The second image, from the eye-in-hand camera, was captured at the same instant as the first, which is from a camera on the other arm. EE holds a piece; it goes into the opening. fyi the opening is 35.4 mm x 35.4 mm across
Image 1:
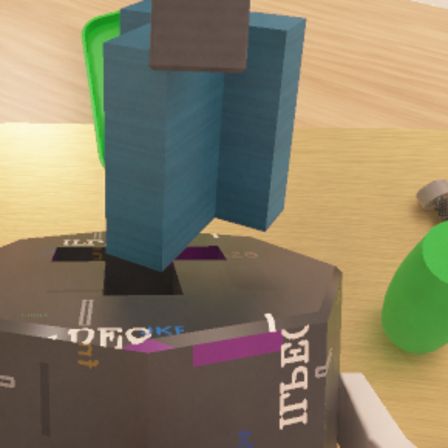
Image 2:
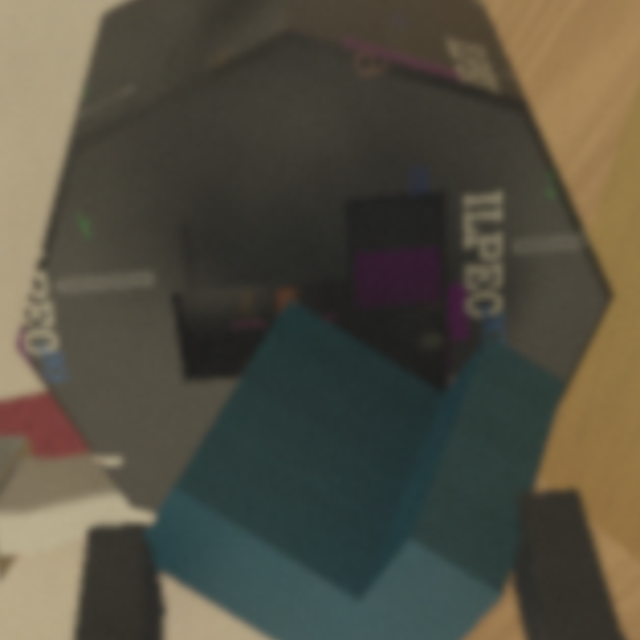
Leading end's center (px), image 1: (175, 222)
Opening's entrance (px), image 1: (139, 267)
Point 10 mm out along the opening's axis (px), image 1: (139, 216)
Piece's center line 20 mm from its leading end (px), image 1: (179, 132)
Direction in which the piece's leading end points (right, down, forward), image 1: [0.00, 0.90, 0.44]
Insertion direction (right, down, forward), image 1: [0.01, 0.99, 0.12]
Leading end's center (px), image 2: (381, 400)
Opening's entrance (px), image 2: (312, 327)
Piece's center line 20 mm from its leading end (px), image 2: (338, 492)
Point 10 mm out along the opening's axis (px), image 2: (315, 367)
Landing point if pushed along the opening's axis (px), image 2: (377, 371)
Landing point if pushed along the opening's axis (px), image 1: (175, 257)
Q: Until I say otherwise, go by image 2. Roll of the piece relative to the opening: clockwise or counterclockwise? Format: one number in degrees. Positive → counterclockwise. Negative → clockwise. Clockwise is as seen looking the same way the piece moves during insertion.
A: -32
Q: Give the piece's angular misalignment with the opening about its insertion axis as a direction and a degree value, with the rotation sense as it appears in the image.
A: clockwise 32 deg
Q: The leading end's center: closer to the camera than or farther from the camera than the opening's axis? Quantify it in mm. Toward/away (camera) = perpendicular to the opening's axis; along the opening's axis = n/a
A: 7.8 mm farther
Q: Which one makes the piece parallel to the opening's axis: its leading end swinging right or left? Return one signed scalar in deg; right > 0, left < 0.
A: -19
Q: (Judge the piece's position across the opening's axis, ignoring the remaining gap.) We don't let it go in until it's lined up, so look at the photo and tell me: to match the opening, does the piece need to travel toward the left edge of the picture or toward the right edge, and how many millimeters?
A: Toward the left edge, 7.8 mm
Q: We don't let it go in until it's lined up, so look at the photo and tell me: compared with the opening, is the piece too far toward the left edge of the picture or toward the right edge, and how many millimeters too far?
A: Toward the right edge, 7.8 mm
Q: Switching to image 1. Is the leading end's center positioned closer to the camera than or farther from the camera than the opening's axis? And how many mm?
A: 8.5 mm farther
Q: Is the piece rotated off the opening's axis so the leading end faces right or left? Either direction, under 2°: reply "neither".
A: neither
